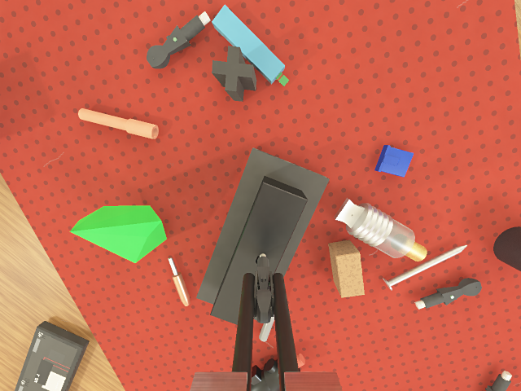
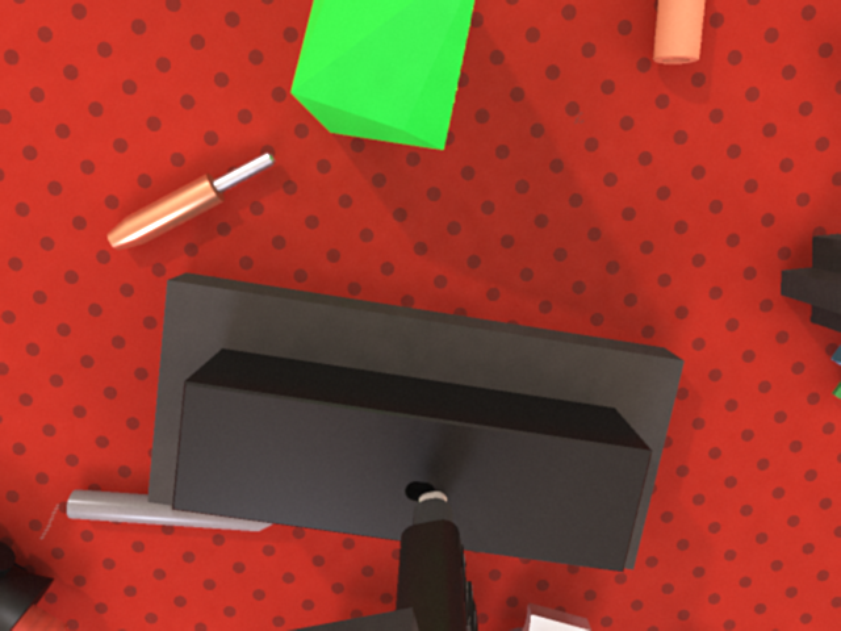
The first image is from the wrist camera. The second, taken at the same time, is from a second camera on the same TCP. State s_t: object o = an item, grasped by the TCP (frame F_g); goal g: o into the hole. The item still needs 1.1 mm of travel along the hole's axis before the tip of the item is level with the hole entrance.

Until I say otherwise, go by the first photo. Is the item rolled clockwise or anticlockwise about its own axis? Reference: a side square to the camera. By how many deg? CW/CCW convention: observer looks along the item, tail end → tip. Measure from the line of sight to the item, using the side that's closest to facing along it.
Unclear from this view: somewhere between 19 deg clockwise and 9 deg anticlockwise. I'd look again from closer, or from another side.
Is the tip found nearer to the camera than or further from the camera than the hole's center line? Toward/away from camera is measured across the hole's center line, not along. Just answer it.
nearer
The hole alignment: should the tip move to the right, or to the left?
left
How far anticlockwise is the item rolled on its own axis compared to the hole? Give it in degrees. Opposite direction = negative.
21
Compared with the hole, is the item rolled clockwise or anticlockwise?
anticlockwise
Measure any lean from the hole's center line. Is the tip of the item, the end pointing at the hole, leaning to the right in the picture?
No
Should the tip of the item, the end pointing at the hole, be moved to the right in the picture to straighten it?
Yes
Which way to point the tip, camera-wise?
Away from the camera.
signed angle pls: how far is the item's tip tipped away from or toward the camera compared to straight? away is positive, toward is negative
-2°
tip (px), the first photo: x=262, y=257
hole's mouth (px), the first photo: x=259, y=260
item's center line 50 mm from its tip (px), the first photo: x=263, y=309
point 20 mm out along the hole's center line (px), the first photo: x=258, y=276
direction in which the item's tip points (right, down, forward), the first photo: [0.00, -0.25, 0.97]
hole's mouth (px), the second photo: x=420, y=492
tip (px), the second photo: x=432, y=500
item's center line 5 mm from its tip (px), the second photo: x=432, y=511
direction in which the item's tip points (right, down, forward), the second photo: [0.00, -0.25, 0.97]
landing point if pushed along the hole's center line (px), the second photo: x=432, y=498
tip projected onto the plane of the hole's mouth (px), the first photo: x=262, y=256
